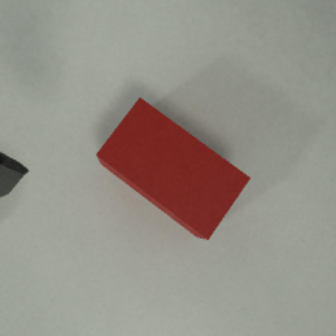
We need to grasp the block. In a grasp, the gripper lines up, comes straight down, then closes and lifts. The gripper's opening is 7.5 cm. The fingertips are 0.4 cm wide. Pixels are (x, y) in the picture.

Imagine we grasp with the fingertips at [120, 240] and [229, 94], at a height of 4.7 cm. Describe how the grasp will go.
The fingers miss it, and close on air.
